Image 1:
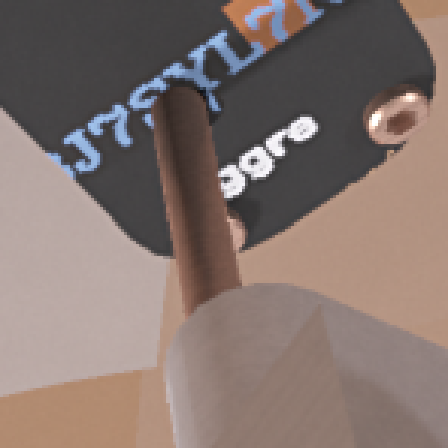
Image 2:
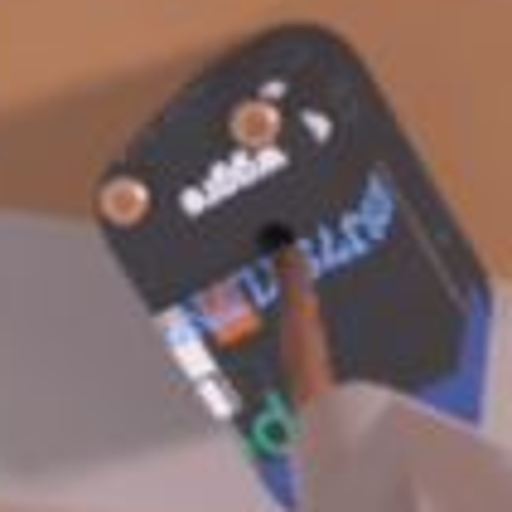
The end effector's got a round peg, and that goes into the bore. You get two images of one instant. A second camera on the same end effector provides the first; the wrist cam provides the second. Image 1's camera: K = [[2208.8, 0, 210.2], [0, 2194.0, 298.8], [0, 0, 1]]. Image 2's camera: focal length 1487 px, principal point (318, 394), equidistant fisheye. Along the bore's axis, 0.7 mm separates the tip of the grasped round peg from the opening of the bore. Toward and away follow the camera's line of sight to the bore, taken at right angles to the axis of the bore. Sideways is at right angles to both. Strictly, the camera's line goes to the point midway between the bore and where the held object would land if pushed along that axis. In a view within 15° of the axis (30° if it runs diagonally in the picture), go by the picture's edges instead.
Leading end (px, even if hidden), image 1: (177, 106)
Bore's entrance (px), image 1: (193, 112)
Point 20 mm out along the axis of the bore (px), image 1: (284, 282)
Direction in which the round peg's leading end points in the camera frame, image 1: [-0.11, -0.59, 0.80]
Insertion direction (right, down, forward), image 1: [-0.35, -0.70, 0.62]
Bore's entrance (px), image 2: (275, 242)
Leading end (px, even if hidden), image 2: (288, 258)
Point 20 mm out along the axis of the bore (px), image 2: (243, 303)
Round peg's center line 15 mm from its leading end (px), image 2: (300, 328)
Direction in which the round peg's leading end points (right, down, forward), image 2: [-0.11, -0.59, 0.80]
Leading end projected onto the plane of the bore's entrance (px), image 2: (289, 256)
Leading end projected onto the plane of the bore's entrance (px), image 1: (174, 101)
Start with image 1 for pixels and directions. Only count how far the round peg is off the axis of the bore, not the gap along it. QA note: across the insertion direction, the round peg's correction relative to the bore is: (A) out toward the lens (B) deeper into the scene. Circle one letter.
B
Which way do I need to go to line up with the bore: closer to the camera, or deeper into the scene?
Deeper into the scene.
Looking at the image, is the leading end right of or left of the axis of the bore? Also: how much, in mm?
Left, 1.0 mm
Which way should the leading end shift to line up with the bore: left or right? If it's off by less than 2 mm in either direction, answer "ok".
ok
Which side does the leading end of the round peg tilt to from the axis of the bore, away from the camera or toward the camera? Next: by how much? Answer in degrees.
Away, 16 degrees
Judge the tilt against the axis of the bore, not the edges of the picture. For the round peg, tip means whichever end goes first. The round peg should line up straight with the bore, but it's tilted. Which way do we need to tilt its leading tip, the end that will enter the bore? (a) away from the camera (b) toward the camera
b
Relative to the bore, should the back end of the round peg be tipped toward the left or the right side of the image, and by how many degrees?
Toward the right side, 9 degrees
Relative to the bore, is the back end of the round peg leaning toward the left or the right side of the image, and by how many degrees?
Toward the left side, 9 degrees
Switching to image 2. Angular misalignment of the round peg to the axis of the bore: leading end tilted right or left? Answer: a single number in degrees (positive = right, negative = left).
-18
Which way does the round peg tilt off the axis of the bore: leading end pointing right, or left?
Left
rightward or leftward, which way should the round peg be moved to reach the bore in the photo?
leftward
